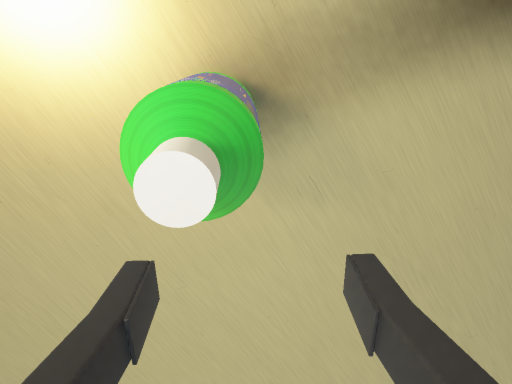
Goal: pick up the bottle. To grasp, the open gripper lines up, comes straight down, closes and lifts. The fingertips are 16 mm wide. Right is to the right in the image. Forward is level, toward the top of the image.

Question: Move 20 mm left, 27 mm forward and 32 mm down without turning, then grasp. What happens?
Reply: It's held firmly, and lifts cleanly.
